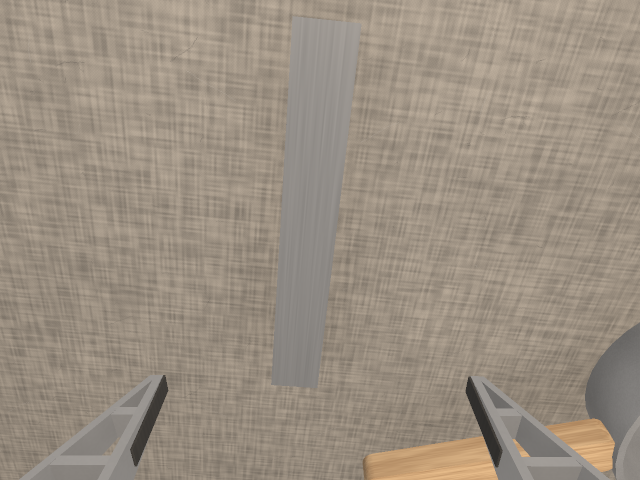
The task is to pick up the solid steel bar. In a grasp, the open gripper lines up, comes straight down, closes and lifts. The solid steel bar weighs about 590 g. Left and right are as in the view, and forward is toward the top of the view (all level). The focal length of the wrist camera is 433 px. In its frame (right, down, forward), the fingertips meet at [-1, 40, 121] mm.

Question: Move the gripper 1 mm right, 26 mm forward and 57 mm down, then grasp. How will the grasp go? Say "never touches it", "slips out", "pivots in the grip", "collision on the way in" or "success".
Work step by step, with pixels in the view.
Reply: Open fingertips: [207, 218] and [433, 219]
Their height above the table: 34 mm
Way in: clear.
Between the pads: nothing. They close 14 mm short of it.
Answer: never touches it
